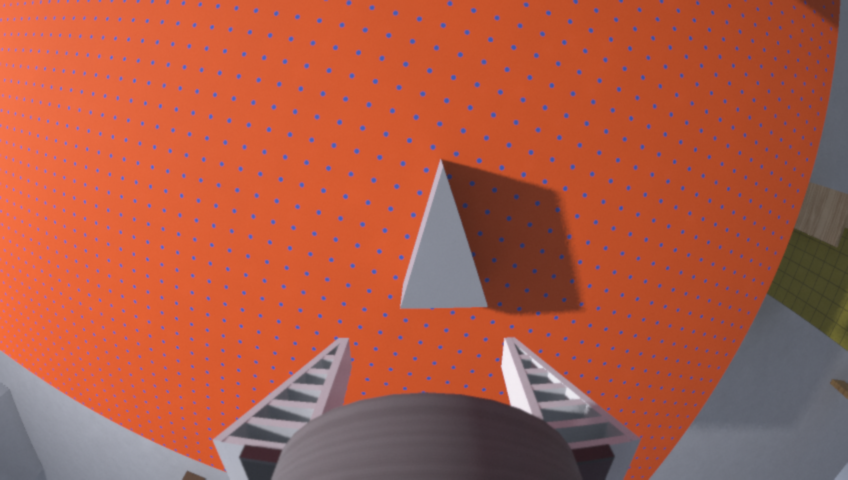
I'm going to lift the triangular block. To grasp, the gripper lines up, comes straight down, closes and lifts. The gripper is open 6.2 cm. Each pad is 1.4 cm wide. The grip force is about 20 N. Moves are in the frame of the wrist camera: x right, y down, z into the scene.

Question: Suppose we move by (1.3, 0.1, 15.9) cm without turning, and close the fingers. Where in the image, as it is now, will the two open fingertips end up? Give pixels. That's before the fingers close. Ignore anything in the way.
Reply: (402, 299) and (481, 298)

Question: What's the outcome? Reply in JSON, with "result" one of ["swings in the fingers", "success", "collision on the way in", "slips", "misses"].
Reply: {"result": "collision on the way in"}

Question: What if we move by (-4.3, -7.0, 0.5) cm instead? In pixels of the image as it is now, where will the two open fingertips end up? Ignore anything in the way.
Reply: (254, 183) and (396, 179)

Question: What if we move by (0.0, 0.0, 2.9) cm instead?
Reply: (361, 336) and (491, 336)

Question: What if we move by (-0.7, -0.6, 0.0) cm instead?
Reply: (332, 337) and (486, 338)

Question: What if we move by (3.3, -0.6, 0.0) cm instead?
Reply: (431, 340) and (578, 335)
